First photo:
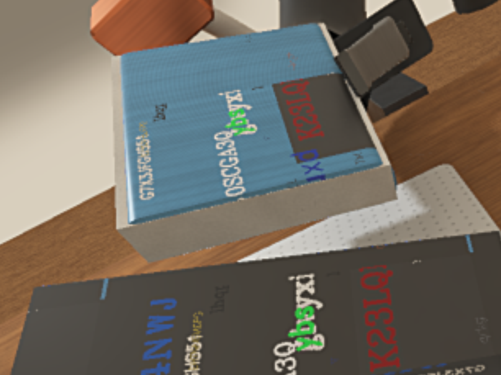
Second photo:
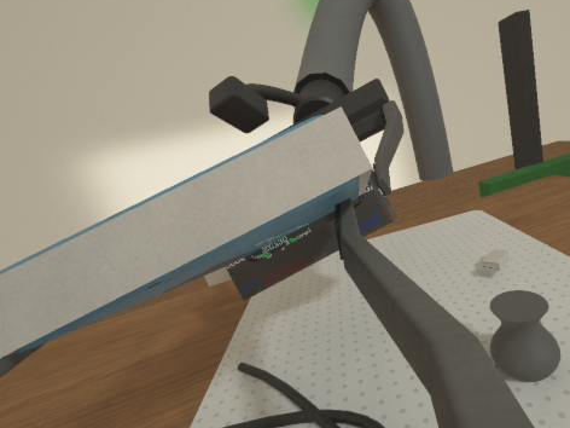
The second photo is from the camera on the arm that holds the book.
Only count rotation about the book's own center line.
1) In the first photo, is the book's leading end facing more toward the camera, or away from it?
toward
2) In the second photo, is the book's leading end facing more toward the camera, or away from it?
away
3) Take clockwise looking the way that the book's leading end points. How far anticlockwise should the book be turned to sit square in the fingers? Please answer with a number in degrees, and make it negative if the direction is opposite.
-20
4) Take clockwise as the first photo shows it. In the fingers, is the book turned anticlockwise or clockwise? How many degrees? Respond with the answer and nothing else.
20° clockwise
